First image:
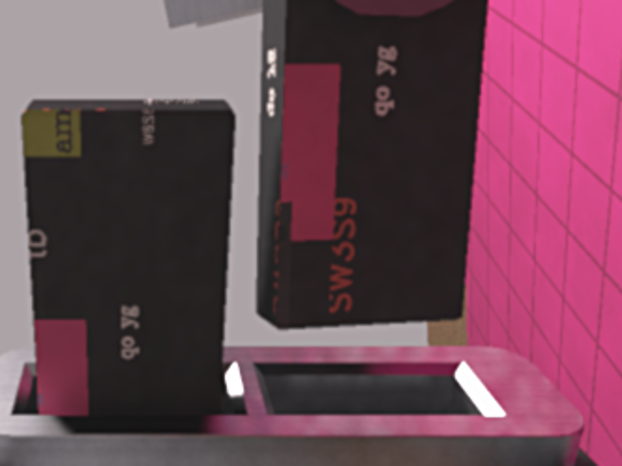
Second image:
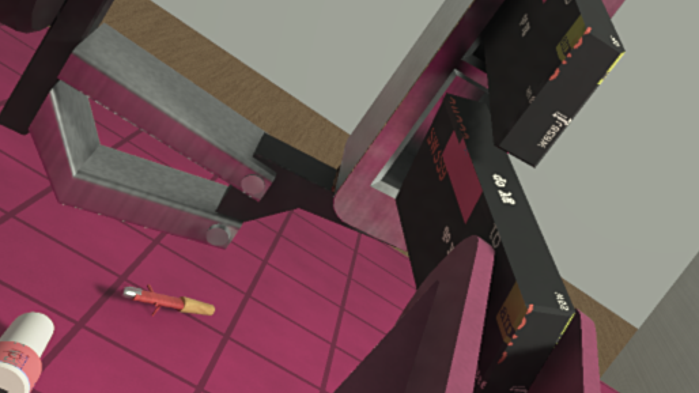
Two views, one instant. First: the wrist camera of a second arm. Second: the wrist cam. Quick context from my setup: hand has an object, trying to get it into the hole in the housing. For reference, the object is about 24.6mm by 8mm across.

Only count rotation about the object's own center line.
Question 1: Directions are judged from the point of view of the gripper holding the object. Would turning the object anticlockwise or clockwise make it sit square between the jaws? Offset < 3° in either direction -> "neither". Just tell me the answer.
Clockwise
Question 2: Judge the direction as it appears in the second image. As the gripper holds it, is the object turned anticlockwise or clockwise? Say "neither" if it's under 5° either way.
Anticlockwise
